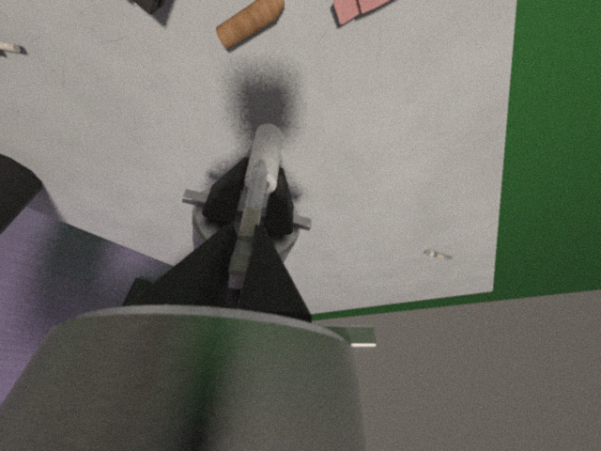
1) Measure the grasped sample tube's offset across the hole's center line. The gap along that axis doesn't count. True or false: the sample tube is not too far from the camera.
True

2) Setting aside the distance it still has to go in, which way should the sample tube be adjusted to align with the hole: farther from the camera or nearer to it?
Farther

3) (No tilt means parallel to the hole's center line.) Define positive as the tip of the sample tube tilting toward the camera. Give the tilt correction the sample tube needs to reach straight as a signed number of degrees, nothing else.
-7
